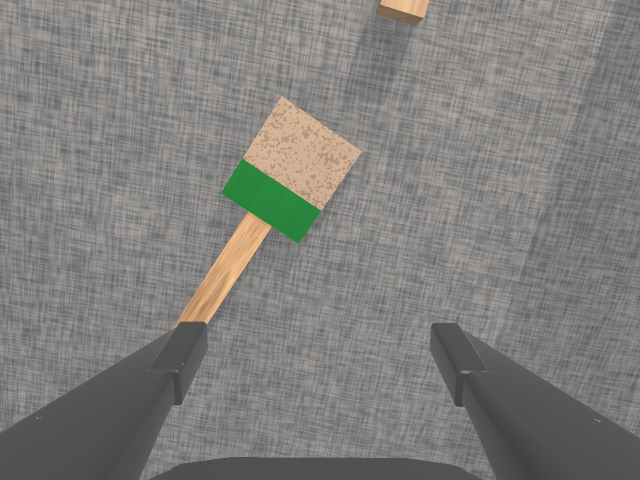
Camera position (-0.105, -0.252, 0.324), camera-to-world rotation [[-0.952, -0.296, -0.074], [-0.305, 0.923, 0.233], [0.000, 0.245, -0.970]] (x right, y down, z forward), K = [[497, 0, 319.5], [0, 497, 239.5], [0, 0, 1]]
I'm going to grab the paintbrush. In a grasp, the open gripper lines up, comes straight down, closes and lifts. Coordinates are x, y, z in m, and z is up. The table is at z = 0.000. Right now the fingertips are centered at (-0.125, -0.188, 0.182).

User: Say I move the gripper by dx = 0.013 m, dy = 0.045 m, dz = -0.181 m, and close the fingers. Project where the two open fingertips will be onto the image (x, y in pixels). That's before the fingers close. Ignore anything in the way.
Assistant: (230, 274) and (331, 275)

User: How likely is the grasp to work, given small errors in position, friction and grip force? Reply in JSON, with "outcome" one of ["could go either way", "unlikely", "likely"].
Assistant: {"outcome": "unlikely"}

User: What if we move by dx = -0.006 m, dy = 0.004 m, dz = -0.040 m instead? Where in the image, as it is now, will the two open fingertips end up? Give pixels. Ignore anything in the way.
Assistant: (243, 305) and (419, 306)

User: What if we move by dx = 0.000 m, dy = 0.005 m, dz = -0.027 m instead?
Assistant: (220, 317) and (408, 318)
